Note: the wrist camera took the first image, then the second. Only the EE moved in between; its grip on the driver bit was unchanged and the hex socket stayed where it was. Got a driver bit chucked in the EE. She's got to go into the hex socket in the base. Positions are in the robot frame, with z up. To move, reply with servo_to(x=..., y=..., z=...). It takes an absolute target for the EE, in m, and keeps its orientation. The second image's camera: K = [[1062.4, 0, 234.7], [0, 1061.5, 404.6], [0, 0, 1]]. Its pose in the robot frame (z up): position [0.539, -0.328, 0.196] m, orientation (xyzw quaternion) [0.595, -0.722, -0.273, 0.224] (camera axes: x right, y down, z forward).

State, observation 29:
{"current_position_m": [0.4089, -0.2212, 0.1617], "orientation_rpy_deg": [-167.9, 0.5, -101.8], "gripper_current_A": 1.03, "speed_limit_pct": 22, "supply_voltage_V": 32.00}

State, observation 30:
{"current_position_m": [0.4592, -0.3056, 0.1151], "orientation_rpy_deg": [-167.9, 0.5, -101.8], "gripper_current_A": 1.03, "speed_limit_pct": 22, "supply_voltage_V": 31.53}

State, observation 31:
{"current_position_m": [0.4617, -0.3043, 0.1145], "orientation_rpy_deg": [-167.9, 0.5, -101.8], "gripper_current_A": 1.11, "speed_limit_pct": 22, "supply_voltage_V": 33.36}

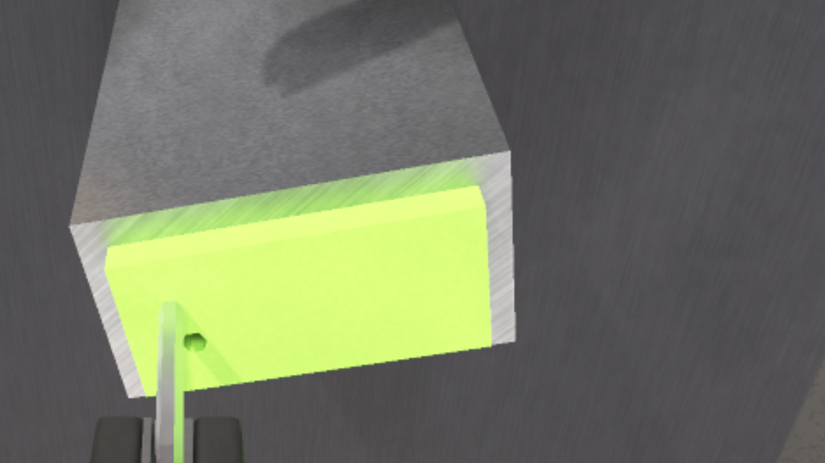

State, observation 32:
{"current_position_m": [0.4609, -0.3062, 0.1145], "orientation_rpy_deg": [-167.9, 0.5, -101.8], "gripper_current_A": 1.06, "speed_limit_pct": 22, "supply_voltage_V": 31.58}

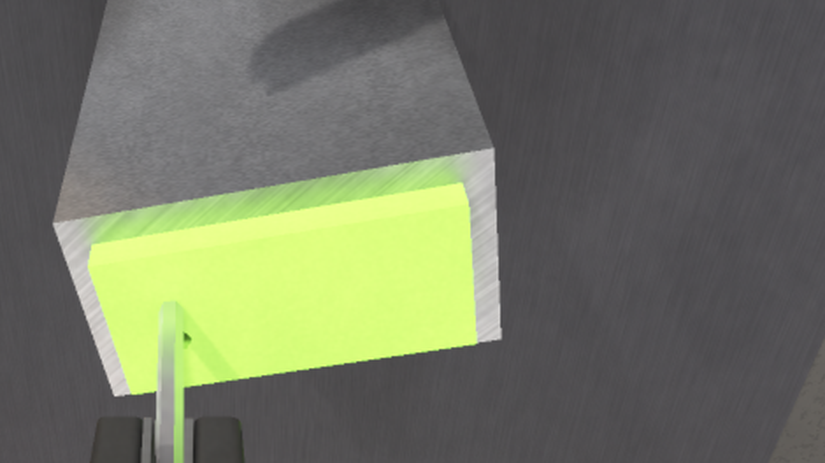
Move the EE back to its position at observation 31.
servo_to(x=0.4617, y=-0.3043, z=0.1145)
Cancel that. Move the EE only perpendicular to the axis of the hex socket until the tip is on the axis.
servo_to(x=0.4555, y=-0.3060, z=0.1145)
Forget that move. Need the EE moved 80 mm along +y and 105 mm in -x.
servo_to(x=0.3559, y=-0.2262, z=0.1145)
